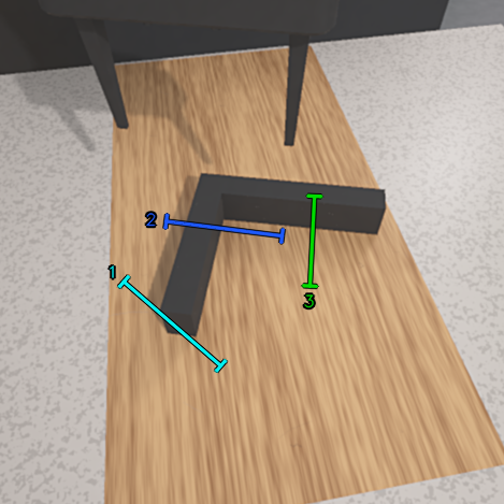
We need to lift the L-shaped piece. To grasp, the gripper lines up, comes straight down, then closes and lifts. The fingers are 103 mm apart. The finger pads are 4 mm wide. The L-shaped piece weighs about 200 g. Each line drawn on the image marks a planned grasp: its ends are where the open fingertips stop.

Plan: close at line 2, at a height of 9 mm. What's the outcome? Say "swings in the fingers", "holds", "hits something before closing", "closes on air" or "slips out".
holds
